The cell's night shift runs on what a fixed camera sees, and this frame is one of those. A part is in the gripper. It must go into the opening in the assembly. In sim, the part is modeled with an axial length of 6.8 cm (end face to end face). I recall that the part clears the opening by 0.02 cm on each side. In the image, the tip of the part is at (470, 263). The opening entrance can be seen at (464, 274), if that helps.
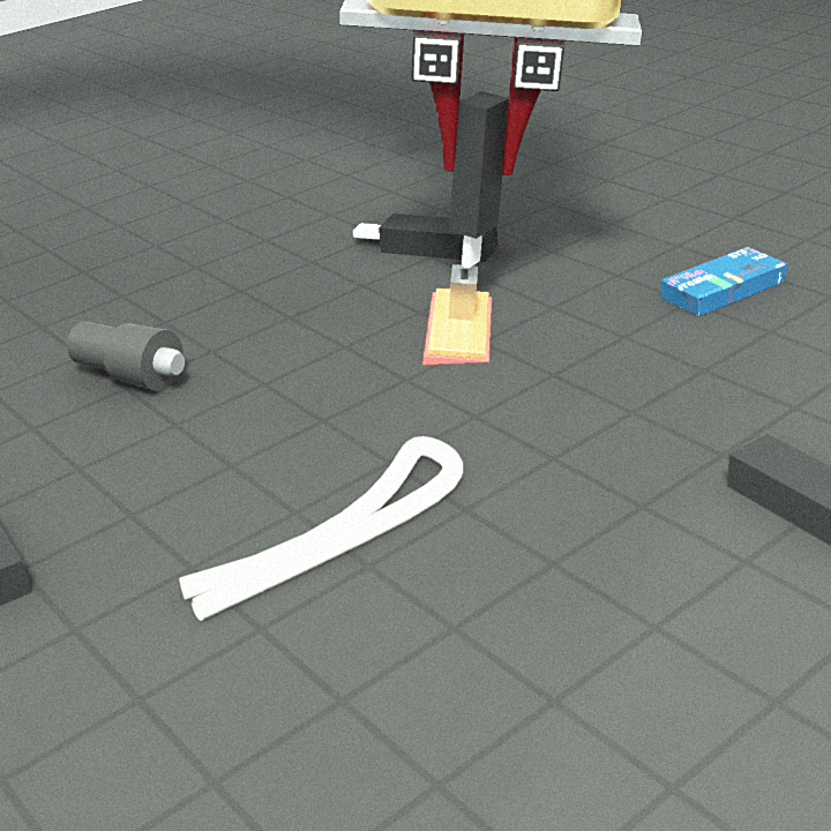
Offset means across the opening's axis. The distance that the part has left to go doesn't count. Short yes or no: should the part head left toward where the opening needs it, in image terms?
Yes
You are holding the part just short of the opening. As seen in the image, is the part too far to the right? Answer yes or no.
Yes
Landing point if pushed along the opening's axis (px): (470, 269)
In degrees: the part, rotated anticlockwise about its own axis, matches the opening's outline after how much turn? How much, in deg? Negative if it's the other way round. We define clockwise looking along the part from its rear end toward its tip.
28.7
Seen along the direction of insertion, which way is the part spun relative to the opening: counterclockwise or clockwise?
It's spun clockwise.
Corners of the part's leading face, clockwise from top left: (461, 265), (473, 257), (480, 260), (468, 268)
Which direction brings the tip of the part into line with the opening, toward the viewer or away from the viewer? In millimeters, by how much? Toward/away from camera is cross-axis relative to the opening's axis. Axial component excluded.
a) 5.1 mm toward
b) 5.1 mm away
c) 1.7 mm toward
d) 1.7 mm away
a
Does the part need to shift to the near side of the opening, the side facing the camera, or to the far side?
near
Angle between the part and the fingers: 2.9°
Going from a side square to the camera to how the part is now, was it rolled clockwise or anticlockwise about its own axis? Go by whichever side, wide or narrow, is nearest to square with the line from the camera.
Clockwise
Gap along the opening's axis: 2.9 mm
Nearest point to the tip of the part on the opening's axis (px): (464, 267)
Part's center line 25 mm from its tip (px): (475, 206)
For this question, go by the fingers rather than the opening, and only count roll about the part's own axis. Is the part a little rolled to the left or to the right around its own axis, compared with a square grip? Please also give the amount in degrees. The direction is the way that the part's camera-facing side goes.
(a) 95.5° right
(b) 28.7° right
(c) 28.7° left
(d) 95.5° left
c
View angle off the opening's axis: 64.5°
